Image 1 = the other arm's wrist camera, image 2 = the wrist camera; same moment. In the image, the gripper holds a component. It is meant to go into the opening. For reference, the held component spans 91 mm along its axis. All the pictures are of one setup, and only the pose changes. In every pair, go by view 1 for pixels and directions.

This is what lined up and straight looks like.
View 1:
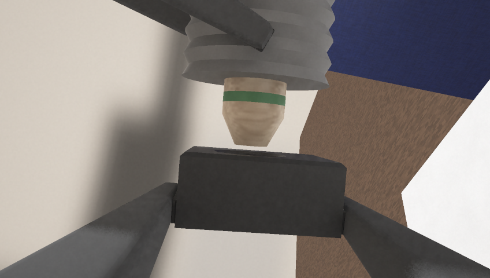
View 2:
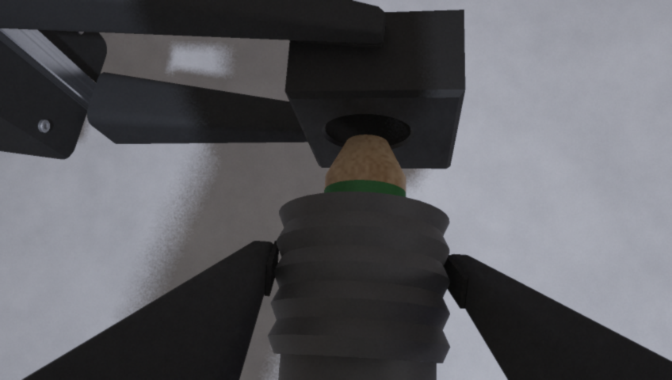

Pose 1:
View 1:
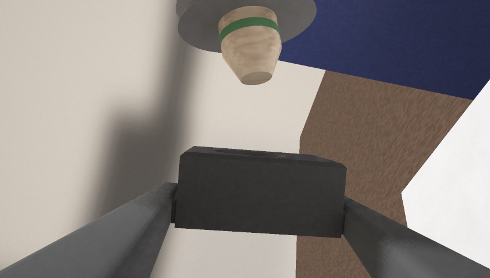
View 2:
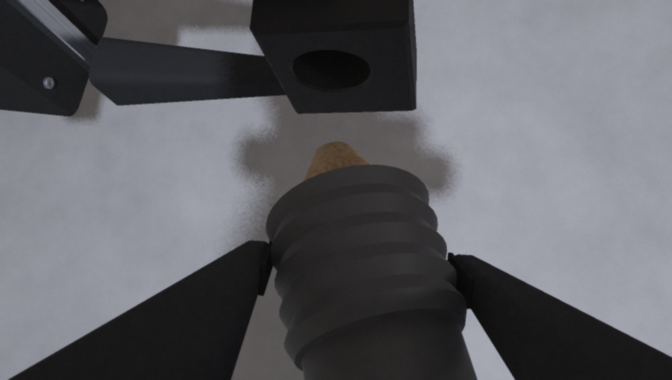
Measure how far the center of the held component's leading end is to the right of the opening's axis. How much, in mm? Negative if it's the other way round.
0.2
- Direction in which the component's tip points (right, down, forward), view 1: [0.14, 0.95, -0.26]

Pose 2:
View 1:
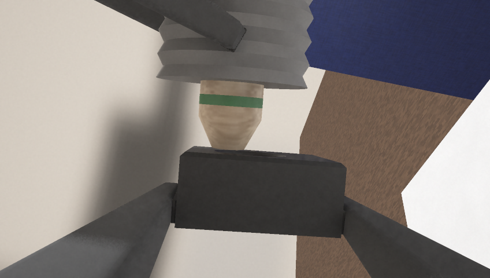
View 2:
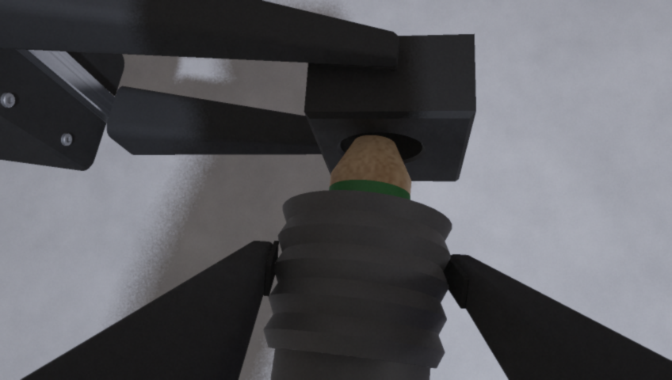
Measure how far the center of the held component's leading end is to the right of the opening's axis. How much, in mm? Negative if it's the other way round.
-8.8
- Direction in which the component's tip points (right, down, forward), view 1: [-0.07, 0.99, 0.08]
